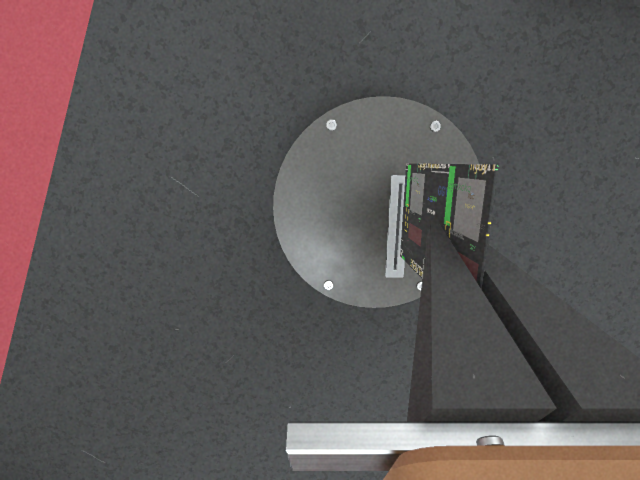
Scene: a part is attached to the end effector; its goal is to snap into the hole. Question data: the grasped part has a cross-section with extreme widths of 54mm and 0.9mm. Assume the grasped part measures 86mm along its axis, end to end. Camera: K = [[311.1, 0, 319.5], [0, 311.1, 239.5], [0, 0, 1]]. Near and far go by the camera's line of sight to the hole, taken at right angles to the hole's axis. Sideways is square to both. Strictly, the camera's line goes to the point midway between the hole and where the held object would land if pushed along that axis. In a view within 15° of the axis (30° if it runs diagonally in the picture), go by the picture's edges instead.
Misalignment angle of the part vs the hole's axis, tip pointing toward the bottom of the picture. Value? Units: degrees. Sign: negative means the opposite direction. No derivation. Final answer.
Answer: -0.2

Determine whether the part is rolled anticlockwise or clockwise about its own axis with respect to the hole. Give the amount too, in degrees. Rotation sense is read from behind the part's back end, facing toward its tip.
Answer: Anticlockwise, 0.7°

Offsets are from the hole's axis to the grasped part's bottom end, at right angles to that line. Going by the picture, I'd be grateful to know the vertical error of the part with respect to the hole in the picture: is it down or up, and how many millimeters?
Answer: Up, 10.2 mm

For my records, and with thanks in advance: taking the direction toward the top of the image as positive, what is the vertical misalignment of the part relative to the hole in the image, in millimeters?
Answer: +10.2 mm

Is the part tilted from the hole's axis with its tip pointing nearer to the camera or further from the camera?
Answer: Nearer

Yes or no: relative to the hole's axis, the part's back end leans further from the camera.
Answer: Yes

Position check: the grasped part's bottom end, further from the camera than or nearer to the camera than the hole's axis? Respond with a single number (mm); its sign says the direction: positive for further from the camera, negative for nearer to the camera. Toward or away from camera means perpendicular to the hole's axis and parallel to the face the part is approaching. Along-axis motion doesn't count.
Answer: -6.4

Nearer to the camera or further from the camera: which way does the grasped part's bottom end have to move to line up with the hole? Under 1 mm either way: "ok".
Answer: Further
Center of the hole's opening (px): (397, 228)
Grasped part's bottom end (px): (403, 211)
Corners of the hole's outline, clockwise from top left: (399, 184), (402, 184), (396, 269), (393, 269)
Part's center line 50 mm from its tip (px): (438, 229)
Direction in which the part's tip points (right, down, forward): [-0.04, -0.24, 0.97]
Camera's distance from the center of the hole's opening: 20.0 cm
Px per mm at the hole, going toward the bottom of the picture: 1.6
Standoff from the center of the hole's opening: 11.2 mm
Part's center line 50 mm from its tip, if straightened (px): (435, 226)
